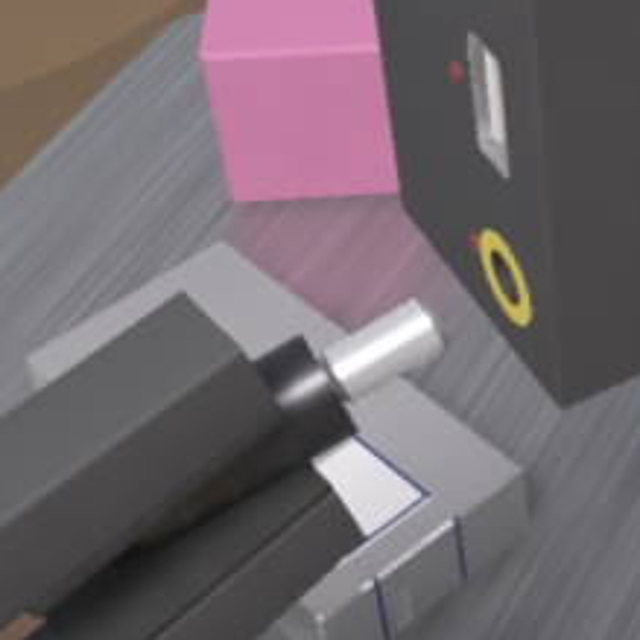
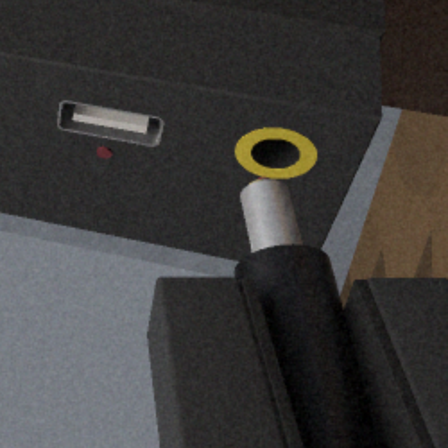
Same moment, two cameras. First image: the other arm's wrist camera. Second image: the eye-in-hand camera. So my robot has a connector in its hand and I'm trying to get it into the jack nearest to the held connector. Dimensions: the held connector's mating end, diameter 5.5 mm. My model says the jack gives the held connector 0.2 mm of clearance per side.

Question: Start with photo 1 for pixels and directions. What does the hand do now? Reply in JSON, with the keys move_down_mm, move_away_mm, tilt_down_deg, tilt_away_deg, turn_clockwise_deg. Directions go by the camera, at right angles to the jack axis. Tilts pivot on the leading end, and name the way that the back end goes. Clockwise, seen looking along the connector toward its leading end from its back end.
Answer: {"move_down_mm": -1.2, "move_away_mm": 3.6, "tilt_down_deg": -8, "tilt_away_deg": -12, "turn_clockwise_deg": 0}
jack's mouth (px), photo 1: (505, 277)
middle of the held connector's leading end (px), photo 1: (437, 319)
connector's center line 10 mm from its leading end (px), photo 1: (340, 376)
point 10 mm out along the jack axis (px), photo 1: (409, 318)
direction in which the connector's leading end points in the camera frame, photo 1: [0.84, -0.50, 0.20]
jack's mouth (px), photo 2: (275, 153)
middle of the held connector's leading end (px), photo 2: (263, 187)
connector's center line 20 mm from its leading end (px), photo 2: (298, 341)
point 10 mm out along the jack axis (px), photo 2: (272, 216)
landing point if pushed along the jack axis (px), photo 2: (266, 134)
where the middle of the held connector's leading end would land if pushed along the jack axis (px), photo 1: (520, 284)
